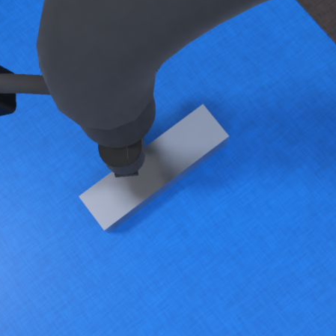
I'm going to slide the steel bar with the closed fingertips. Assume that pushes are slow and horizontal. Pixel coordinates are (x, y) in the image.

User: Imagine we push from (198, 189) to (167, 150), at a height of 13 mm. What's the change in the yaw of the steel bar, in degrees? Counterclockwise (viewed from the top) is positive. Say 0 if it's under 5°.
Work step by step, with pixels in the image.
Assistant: In the image, it goes mostly up.
The center of mass is at (155, 169).
The push's line passes right of the center of mass.
Pushing up, right of the center of mass, turns it counterclockwise.
Answer: 26
